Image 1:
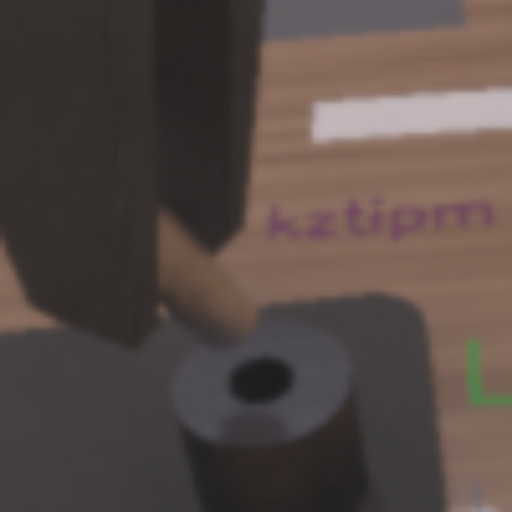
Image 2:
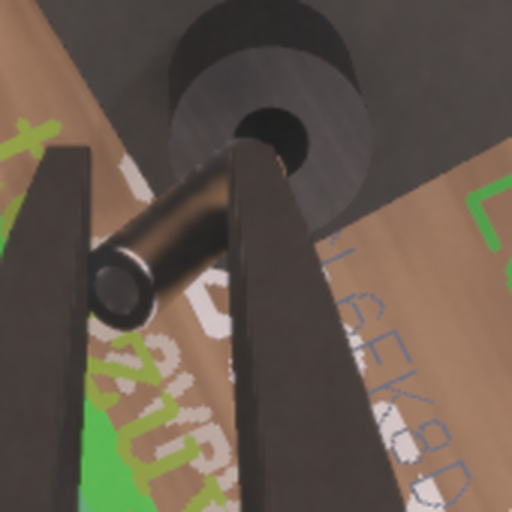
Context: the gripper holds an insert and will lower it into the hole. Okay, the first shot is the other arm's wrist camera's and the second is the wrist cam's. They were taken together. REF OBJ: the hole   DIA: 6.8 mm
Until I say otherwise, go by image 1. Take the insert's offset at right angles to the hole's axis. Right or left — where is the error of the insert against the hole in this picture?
Left
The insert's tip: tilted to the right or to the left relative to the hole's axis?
right
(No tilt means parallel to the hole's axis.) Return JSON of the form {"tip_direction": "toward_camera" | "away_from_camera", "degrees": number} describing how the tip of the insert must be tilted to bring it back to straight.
{"tip_direction": "toward_camera", "degrees": 22}
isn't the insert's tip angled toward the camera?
no
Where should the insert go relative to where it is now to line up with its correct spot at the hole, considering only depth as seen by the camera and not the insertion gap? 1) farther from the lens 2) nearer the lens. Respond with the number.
1
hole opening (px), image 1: (261, 380)
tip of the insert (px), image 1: (224, 318)
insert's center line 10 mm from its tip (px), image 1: (182, 275)
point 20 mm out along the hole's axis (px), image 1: (229, 219)
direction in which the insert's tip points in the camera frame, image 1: [0.27, 0.41, 0.87]
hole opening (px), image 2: (270, 144)
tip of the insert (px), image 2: (250, 175)
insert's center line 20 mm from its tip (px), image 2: (137, 272)
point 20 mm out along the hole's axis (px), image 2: (285, 240)
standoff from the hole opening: 9.6 mm
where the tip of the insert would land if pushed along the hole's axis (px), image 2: (245, 132)
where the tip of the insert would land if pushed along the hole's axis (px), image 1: (240, 392)
